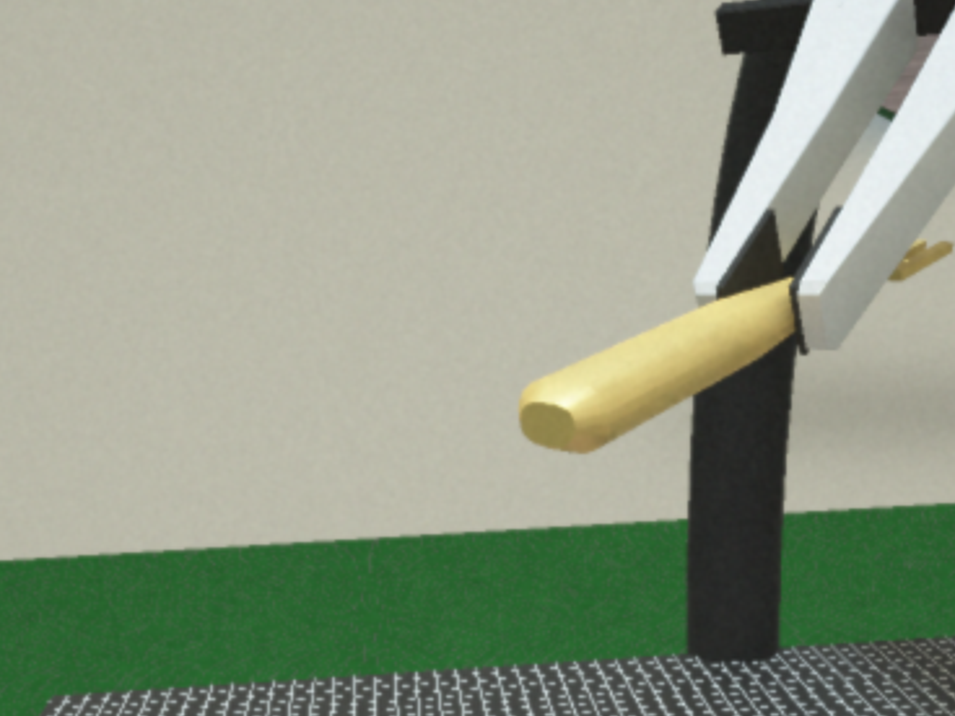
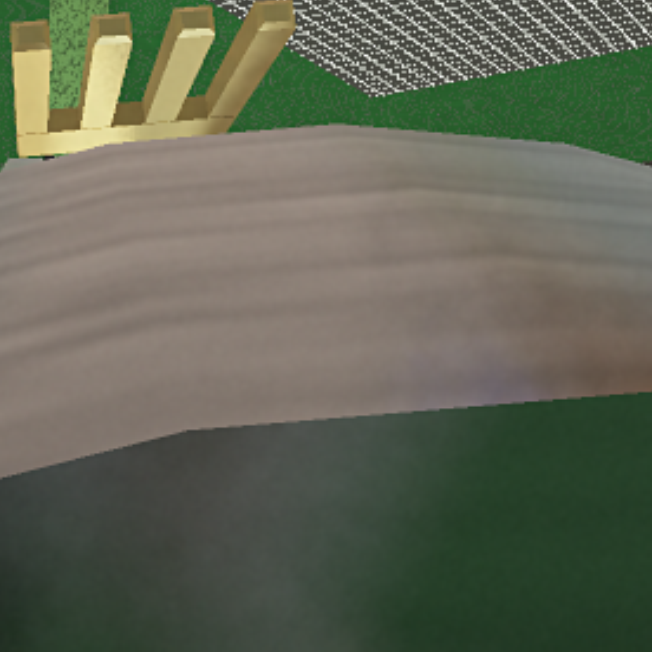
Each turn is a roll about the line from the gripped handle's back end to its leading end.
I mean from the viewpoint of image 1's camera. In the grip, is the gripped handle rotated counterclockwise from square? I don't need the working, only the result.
No
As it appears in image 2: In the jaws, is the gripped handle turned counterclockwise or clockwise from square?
Counterclockwise
